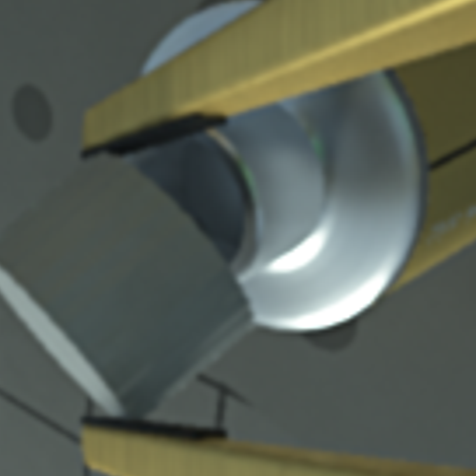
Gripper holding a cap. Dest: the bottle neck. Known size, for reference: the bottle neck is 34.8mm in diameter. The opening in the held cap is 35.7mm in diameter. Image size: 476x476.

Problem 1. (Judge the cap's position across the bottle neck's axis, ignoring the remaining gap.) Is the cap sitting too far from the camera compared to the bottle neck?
No
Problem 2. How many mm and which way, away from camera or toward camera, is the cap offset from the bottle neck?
13.1 mm toward the camera.
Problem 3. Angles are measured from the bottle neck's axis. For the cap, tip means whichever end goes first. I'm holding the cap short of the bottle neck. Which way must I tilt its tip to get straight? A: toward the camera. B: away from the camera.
B
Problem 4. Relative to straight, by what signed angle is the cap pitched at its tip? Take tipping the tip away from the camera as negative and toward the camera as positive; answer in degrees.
+31°
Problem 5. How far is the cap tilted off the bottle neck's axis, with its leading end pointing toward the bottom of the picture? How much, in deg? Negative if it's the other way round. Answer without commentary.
-15
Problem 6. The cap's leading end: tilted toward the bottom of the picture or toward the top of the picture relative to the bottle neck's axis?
Up
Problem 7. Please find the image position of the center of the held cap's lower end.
(169, 241)
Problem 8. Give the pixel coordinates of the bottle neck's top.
(180, 208)
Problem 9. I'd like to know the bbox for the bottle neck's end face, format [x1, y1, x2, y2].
[113, 120, 256, 291]
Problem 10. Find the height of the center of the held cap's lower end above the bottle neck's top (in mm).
19.2 mm
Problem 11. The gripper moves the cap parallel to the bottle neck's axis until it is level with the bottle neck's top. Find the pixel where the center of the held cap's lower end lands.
(241, 206)
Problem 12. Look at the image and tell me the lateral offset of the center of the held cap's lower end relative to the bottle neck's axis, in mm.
13.9 mm
